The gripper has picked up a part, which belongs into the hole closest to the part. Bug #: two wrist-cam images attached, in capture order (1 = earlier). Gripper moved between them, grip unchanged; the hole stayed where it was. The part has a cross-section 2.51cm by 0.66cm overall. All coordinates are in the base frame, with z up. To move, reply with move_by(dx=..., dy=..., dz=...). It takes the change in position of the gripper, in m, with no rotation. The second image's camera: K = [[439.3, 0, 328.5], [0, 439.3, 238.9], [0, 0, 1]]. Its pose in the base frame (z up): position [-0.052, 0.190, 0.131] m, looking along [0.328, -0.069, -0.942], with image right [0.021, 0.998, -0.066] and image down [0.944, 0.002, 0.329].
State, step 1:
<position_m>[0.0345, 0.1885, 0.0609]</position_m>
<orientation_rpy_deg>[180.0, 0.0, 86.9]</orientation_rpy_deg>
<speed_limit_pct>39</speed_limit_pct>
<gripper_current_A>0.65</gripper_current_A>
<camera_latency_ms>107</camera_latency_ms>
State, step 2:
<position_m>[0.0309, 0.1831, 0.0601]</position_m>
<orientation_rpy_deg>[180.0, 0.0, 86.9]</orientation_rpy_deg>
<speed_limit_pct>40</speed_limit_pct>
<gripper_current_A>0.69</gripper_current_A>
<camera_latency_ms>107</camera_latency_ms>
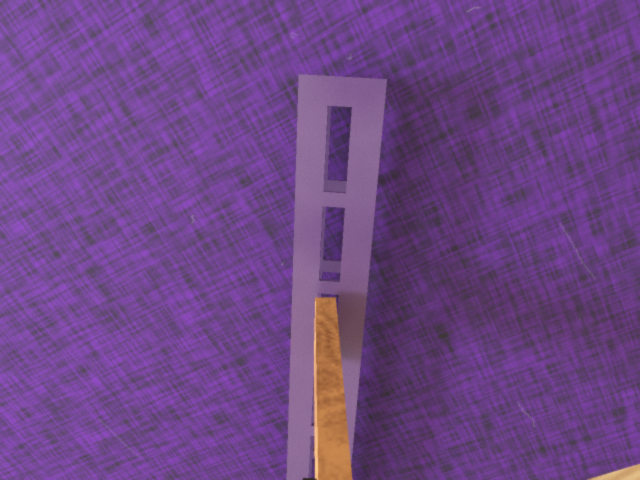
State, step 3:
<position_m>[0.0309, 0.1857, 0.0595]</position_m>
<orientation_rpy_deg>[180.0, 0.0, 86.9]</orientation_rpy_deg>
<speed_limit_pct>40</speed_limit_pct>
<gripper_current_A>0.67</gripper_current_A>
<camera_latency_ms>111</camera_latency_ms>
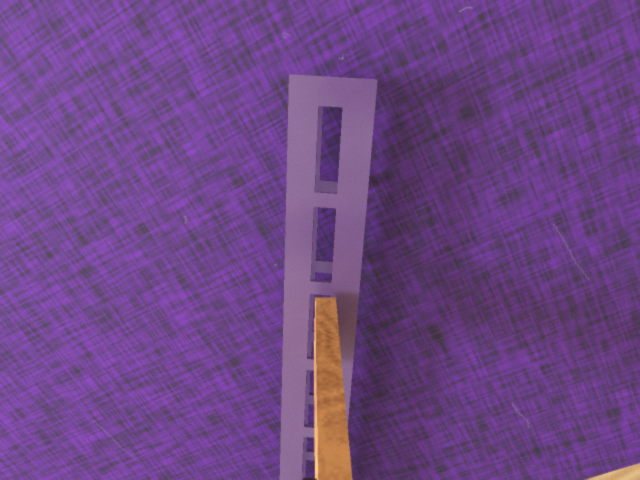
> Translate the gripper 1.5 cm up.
move_by(dx=0.0000, dy=0.0000, dz=0.0150)
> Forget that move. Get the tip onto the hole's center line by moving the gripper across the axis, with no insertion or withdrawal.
move_by(dx=0.0017, dy=-0.0023, dz=0.0000)
